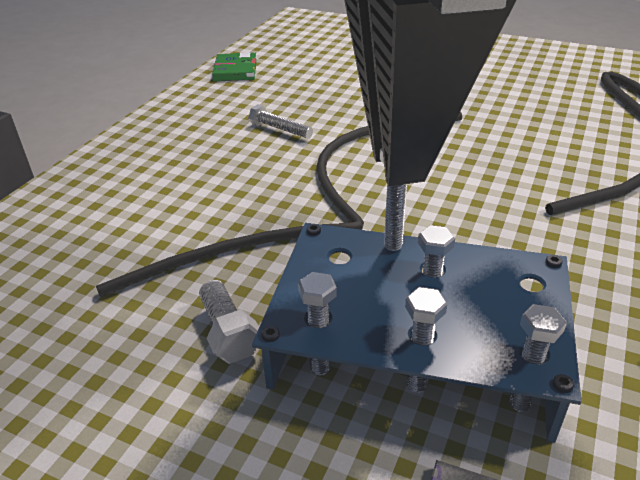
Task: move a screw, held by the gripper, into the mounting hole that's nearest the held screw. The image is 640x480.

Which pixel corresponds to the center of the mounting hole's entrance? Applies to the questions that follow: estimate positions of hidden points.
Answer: [339, 255]

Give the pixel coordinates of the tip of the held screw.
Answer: [393, 245]

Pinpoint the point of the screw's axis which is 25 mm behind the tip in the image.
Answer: [396, 197]

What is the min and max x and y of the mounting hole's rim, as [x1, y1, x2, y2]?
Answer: [329, 249, 350, 262]

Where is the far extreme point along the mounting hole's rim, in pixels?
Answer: [340, 249]

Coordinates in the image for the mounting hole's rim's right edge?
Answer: [350, 256]

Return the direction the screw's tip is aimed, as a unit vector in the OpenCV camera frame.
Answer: [0.02, 0.78, 0.62]

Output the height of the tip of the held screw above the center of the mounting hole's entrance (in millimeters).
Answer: 1.6 mm

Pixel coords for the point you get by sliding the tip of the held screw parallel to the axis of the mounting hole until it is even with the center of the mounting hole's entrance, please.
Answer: [392, 248]

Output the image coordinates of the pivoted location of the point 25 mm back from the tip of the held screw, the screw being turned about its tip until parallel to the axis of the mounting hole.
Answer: [396, 197]

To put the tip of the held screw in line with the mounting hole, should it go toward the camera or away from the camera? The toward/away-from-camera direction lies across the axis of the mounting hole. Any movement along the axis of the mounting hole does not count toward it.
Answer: toward

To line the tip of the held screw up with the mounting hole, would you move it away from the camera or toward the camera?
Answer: toward
